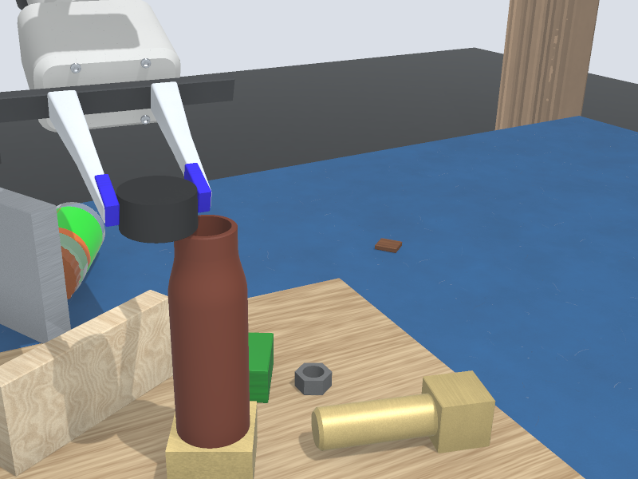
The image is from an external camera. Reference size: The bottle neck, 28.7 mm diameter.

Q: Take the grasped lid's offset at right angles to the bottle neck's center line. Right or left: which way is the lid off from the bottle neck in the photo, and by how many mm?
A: Left, 20.3 mm
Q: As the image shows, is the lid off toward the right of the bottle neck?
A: No
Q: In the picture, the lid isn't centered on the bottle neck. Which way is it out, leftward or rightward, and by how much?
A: Leftward, 20.3 mm
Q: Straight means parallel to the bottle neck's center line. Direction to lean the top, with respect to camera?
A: Away from the camera.
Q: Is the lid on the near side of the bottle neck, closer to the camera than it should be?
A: Yes
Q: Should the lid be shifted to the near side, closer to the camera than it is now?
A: No
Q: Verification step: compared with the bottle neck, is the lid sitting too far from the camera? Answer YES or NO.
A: NO
